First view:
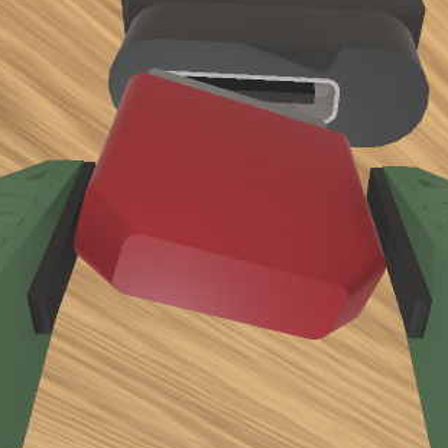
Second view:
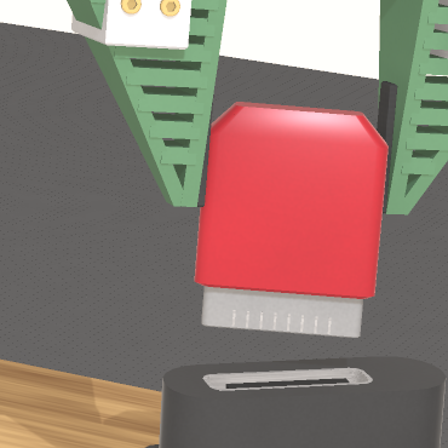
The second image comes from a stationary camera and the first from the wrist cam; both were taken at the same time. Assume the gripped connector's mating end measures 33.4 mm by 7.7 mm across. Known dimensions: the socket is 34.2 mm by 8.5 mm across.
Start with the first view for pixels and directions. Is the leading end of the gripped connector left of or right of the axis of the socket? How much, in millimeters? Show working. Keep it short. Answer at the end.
Leading end at [234, 112], socket at [245, 97]
Gap along the axis ≈ 10.2 mm
Pushed straight in, it lands at [238, 84]
Its miss has a component of 8.7 px left
Scale that way ≈ 5.18 px/mm
Offset = 8.7 / 5.18 = 1.7 mm
Final answer: left, 1.7 mm
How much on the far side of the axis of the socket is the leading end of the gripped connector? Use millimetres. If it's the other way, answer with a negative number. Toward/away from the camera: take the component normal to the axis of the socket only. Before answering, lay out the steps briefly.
The first view: leading end at [234, 112], socket at [245, 97]
The second view: leading end at [280, 329], socket at [288, 379]
Let g be the gap along the axis, d the offset away from the first view's camera, and s the offset to the right in the first view
s ≈ -1.7 mm
In the first view it looks 2.8 mm out along the axis: 0.52 g + 0.86 d + 0.01 s = 2.8
In the second view it looks 10.4 mm out along the axis: 0.94 g - 0.32 d + 0.08 s = 10.4
Solving: g = 10.2 mm, d = -2.9 mm
Final answer: -2.9
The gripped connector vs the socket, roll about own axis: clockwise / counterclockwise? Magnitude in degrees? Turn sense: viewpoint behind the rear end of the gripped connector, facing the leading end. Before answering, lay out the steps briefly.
Across its leading end, its midline runs from [143, 84] to [321, 139]
Matched to the socket, that would run from [140, 110] to [328, 114]
So it's rolled about 17° clockwise
Final answer: clockwise, 17°
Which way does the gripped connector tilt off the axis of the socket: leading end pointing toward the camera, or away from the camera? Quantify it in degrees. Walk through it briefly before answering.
If it were straight, the gripped connector would be seen about 32° from end-on
It's seen about 26° from end-on
Its rear end leans 32 - 26 = 6° toward the camera, so its leading end points away from the camera
Final answer: away, 6°
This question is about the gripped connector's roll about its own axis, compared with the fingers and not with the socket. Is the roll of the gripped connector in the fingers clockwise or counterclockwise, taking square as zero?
clockwise
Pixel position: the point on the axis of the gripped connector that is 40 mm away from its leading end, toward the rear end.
[232, 253]
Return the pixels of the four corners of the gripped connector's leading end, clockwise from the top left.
[149, 65], [329, 121], [313, 156], [138, 103]
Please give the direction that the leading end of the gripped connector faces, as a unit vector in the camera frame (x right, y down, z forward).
[-0.01, -0.52, 0.85]
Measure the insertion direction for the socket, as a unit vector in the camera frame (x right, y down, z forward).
[0.05, -0.62, 0.79]
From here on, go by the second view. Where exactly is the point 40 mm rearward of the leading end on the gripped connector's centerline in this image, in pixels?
[296, 140]
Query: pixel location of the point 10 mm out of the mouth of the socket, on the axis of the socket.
[291, 334]
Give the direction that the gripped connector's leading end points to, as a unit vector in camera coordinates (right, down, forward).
[-0.08, 0.98, 0.16]
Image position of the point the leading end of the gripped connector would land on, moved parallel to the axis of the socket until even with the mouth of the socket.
[277, 374]
